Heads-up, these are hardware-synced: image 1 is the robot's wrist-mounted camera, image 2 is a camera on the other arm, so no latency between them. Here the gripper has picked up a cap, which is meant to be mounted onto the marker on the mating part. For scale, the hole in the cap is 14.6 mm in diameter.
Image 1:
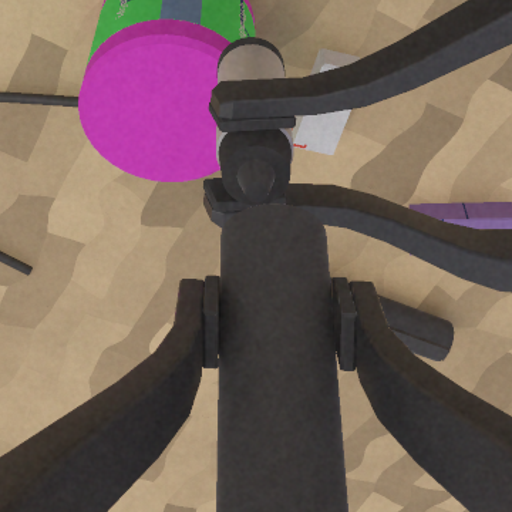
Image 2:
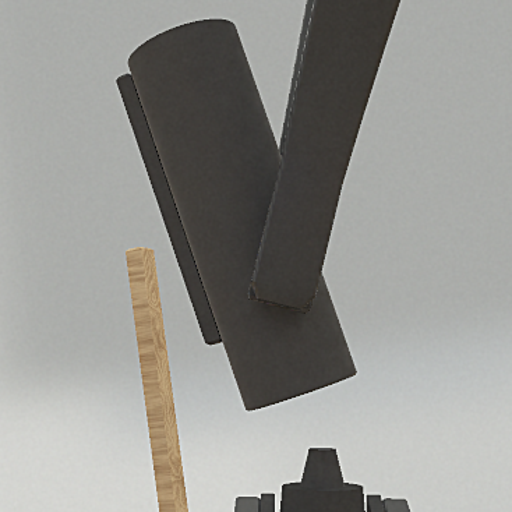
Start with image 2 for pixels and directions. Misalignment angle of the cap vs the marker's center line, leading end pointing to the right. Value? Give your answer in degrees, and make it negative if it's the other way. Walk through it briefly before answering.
Leading end at (301, 392)
50 mm back along its center line: (195, 85)
If it were straight, that would be at (301, 68)
The difference has a component of 105.4 px to the left
At about 6.45 px/mm, that's 105.4 / 6.45 = 16.3 mm
Its back end leans asin(16.3 / 50) = 19° that way, so its leading end points to the right
Answer: 19
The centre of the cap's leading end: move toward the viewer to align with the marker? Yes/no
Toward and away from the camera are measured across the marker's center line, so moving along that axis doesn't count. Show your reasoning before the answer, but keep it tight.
Image 2: leading end at (301, 392), marker at (322, 448)
Image 1: leading end at (273, 236), marker at (256, 192)
Let g be the gap along the axis, d the offset away from image 2's camera, and s the offset to the right in image 2
s ≈ -3.1 mm
In image 2 it looks 8.3 mm out along the axis: 1.0 g + 0.07 d = 8.3
In image 1 it looks 2.4 mm across the axis (right is positive): -0.99 d + 0.16 s = 2.4
Solving: g = 8.5 mm, d = -2.9 mm
Answer: No
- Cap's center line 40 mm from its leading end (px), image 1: (280, 466)
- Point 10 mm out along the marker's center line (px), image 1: (258, 223)
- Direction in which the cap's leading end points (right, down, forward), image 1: [0.03, -0.71, 0.71]
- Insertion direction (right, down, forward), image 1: [0.03, -0.44, 0.90]
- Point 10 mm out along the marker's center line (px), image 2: (322, 383)
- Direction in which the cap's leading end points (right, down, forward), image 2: [0.32, 0.94, -0.07]
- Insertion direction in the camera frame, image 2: [0.00, 1.00, -0.07]
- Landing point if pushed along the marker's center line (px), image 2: (301, 449)
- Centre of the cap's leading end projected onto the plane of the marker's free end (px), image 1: (271, 209)
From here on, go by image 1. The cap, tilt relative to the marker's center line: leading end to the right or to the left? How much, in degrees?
Right, 2°
